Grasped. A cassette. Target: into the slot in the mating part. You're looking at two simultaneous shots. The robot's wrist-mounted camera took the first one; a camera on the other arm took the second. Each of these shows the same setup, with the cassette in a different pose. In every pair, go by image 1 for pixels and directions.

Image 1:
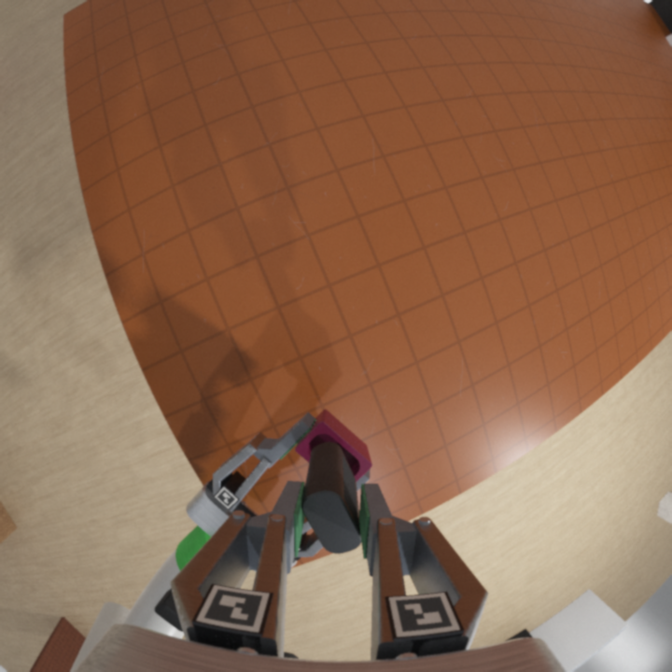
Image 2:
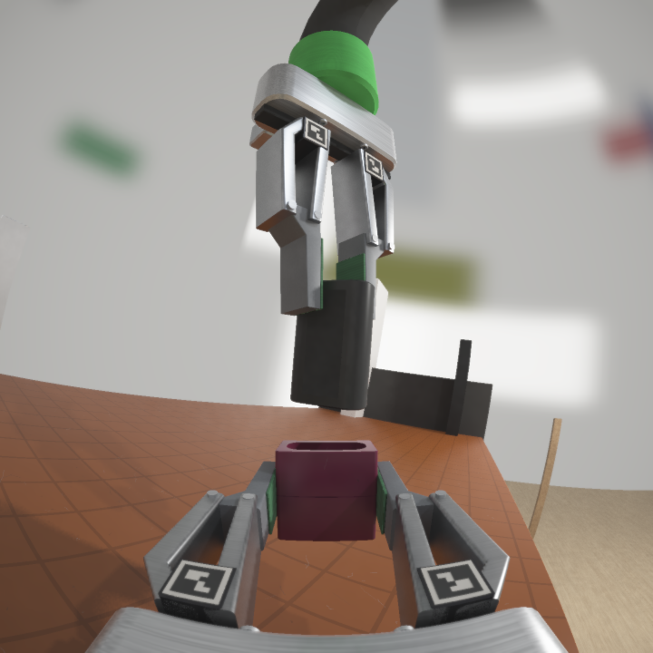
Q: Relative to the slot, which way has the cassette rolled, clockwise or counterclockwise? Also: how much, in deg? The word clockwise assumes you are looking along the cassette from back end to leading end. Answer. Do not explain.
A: Clockwise, 25°
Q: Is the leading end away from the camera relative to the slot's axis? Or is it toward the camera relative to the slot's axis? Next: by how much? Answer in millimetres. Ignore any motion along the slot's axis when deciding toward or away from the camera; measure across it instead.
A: Away, 0.3 mm
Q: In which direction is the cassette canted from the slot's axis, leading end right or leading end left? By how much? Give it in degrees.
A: Left, 1°
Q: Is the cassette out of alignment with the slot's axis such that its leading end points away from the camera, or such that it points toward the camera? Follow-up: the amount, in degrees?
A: Toward, 6°
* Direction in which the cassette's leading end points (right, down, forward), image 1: [0.00, -0.08, 1.00]
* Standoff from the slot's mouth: 21.2 mm

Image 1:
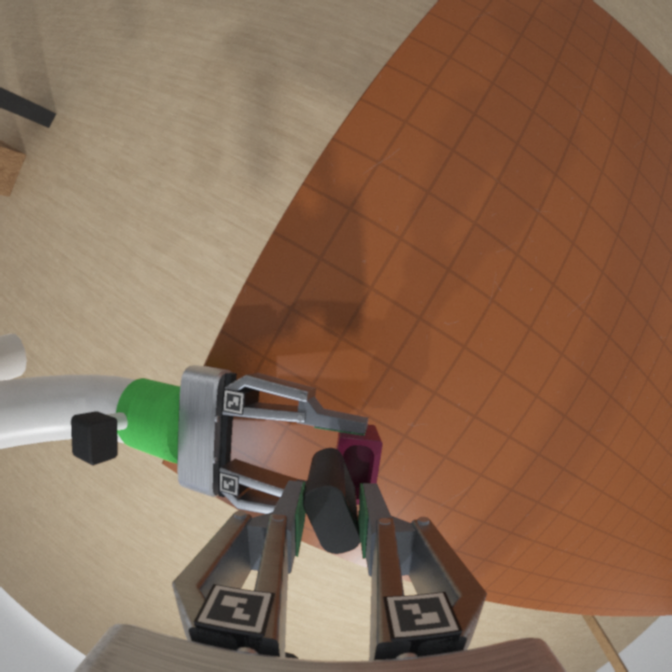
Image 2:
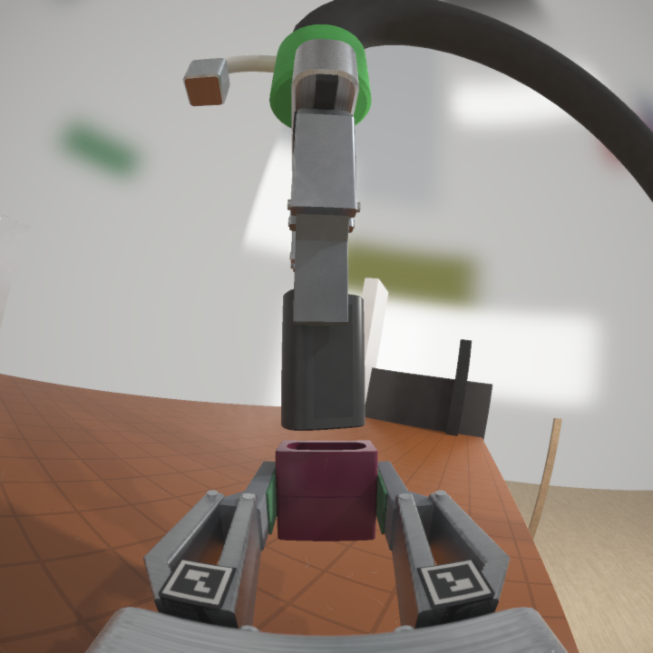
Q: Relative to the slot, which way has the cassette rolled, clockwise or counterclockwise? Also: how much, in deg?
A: Counterclockwise, 26°
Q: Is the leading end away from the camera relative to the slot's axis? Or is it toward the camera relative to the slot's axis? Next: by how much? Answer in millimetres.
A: Toward, 3.3 mm
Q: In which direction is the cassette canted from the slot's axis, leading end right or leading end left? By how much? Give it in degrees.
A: Left, 1°
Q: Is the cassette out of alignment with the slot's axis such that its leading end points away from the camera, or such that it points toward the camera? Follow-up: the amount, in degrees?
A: 0°
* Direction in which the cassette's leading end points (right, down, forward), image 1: [0.00, 0.02, 1.00]
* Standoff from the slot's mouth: 12.0 mm

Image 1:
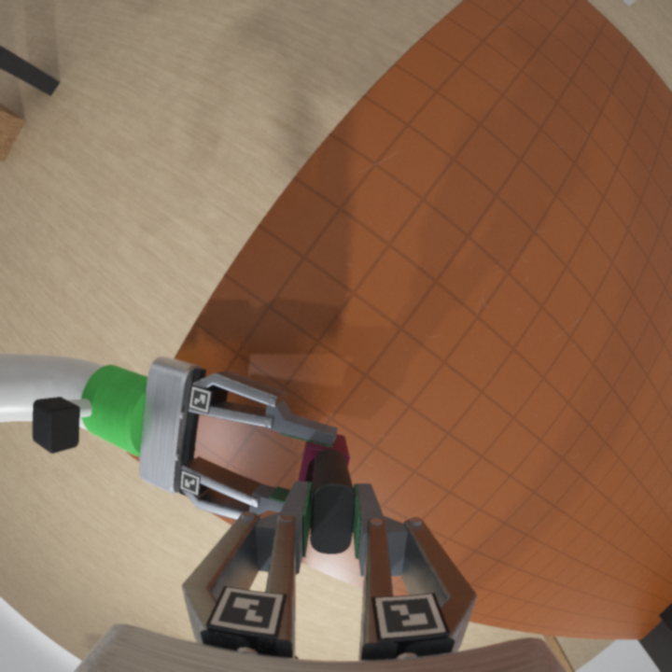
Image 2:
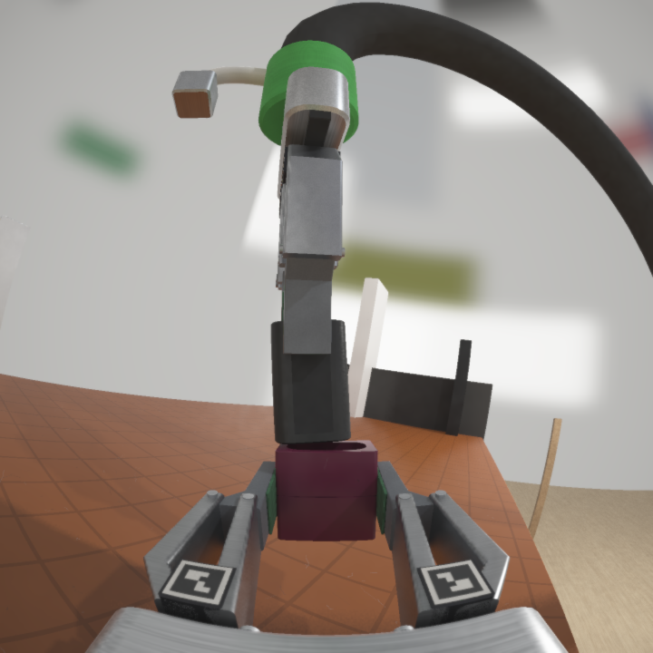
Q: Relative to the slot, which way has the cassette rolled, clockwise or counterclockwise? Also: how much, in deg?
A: Counterclockwise, 7°
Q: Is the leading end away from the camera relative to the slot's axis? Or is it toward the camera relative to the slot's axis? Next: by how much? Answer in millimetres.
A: Toward, 6.0 mm
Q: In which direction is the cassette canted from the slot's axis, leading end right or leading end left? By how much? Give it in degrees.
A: Left, 1°
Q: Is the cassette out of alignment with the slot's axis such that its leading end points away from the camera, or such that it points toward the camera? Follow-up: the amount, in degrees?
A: Away, 3°
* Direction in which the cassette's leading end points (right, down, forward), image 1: [-0.05, 0.06, 1.00]
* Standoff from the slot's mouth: 2.3 mm

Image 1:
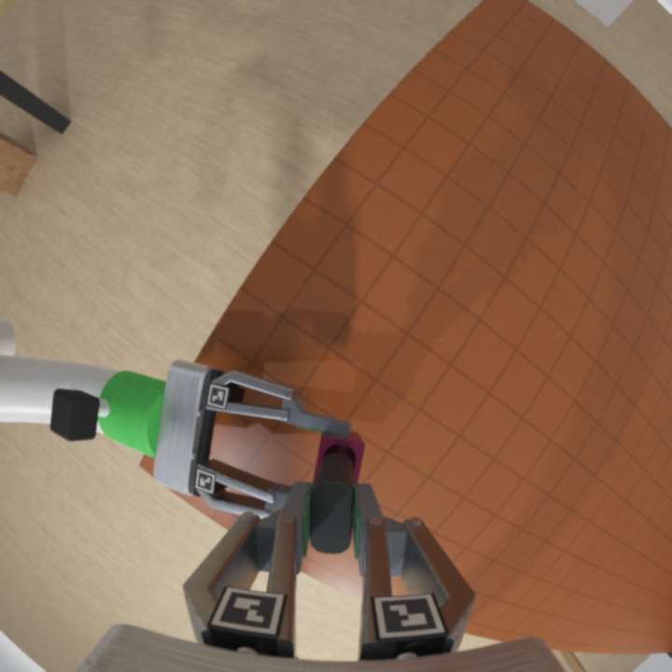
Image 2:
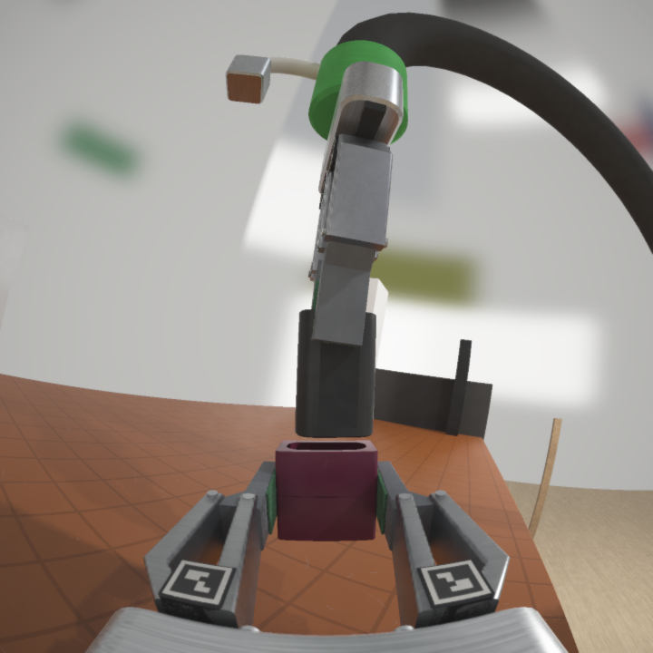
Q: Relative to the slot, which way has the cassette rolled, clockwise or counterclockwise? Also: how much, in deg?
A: Counterclockwise, 9°
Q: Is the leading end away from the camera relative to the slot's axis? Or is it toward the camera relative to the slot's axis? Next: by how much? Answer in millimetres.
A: Away, 3.6 mm
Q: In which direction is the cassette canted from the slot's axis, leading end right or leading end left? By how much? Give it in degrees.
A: Right, 4°
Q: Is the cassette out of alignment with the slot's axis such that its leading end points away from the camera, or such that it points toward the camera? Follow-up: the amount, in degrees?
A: Toward, 1°
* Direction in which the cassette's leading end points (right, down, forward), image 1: [0.04, 0.12, 0.99]
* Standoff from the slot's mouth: 6.3 mm

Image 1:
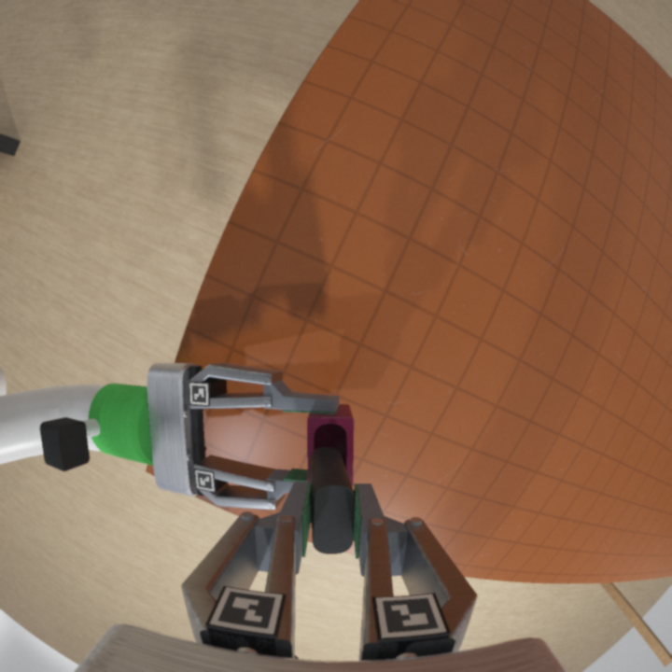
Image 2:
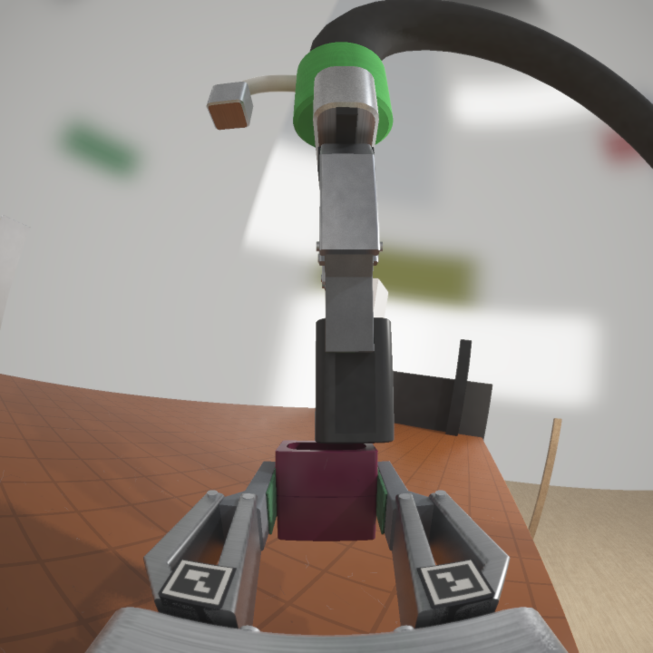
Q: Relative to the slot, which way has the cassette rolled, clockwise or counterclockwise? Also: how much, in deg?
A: Clockwise, 2°
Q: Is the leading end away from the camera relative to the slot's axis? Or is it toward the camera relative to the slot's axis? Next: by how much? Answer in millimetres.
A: Away, 13.8 mm
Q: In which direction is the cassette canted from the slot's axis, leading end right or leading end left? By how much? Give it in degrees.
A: Left, 5°
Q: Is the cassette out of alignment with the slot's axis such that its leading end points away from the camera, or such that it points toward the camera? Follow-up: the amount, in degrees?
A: 0°
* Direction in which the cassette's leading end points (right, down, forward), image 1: [-0.09, 0.02, 1.00]
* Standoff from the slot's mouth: 2.7 mm

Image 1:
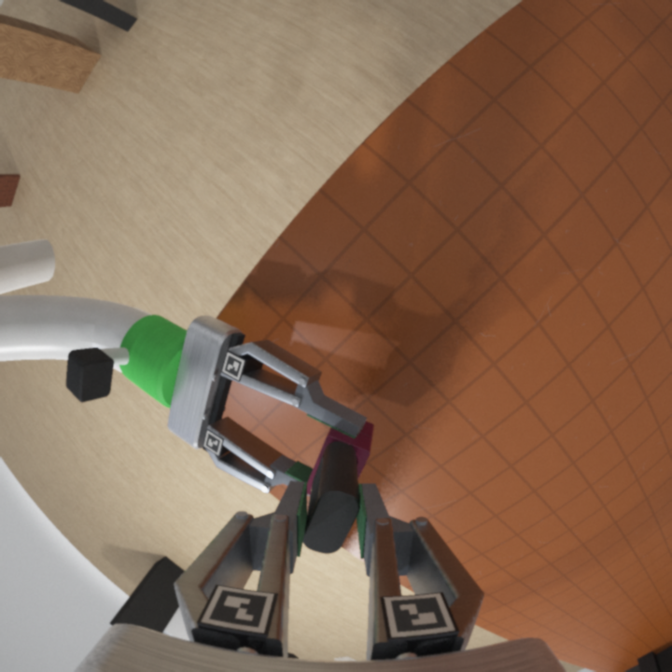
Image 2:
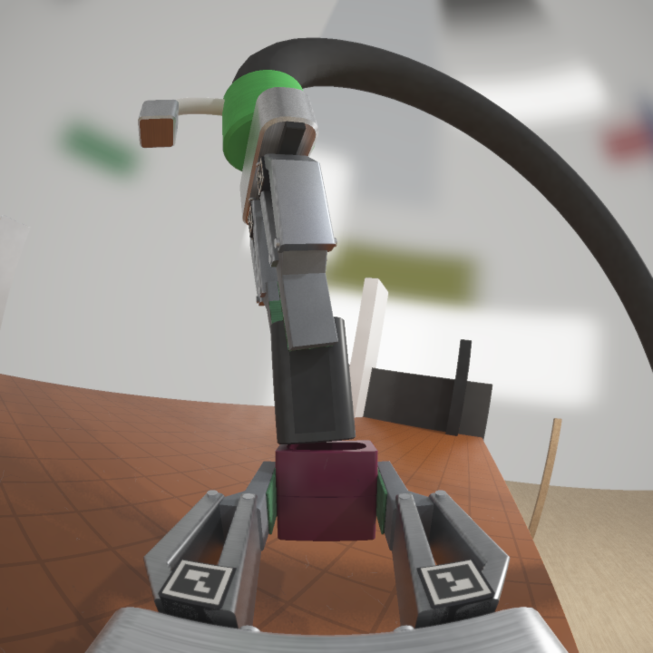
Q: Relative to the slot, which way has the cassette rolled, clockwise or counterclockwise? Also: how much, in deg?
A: Counterclockwise, 1°
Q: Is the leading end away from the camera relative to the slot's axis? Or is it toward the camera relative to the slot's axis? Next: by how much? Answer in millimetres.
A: Toward, 5.1 mm
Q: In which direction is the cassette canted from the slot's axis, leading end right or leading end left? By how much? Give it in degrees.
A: Left, 7°
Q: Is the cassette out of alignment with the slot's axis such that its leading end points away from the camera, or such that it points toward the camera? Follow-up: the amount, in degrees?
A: Away, 4°
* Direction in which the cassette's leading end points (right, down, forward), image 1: [0.02, -0.09, 1.00]
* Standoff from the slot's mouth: 2.8 mm
